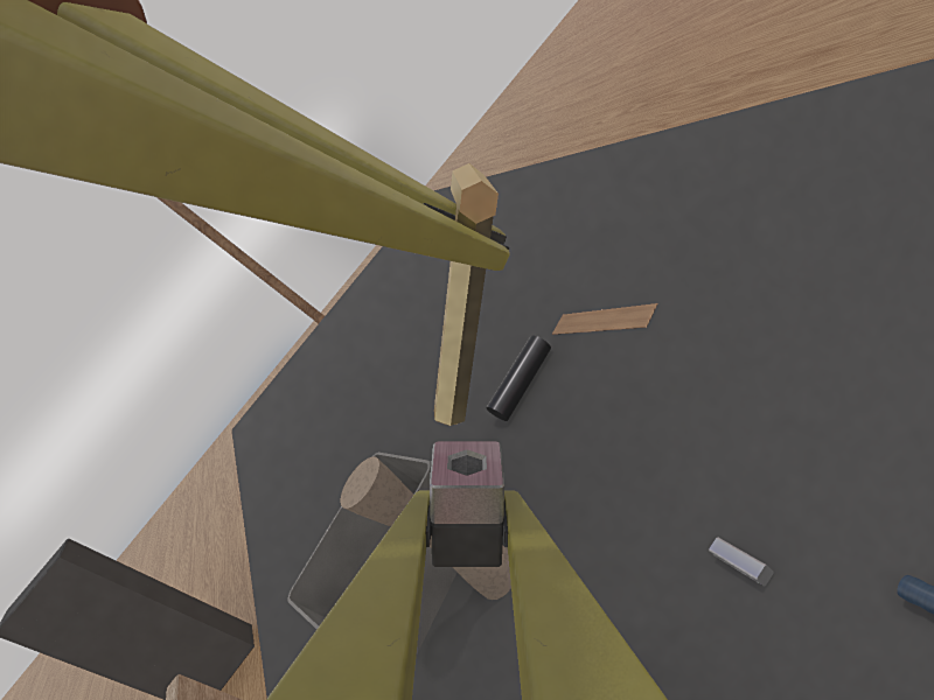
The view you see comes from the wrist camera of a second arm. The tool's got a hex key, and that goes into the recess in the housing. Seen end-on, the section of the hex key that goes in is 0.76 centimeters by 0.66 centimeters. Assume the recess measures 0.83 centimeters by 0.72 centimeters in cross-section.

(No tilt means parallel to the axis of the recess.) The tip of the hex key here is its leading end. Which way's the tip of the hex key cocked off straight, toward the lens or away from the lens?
Away

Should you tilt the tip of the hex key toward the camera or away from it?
toward

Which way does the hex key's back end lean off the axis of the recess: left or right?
right

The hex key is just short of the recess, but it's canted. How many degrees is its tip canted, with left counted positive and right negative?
+7°

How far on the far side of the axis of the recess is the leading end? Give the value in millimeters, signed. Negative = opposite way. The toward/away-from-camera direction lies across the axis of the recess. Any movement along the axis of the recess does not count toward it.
0.7

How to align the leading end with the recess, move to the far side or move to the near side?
near side

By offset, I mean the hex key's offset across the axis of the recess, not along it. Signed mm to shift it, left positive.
-4.0 mm

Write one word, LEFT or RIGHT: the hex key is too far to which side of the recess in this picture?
LEFT

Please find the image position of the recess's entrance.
[467, 462]

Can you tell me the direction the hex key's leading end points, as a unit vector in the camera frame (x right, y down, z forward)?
[-0.12, 0.89, 0.43]

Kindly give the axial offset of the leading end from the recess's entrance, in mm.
11.4 mm

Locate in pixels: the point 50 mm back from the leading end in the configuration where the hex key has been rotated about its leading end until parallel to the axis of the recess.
[445, 184]

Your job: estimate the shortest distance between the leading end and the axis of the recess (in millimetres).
4.0 mm
